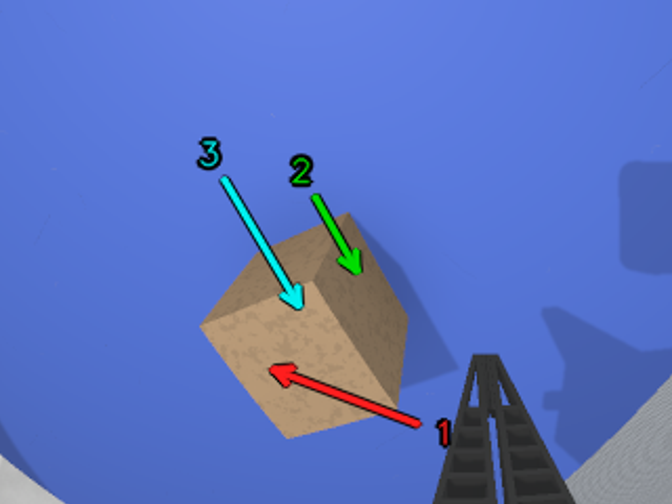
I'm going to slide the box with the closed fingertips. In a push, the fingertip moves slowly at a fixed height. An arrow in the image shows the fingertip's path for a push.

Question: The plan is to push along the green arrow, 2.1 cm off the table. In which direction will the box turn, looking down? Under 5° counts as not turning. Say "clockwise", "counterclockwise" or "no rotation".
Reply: clockwise
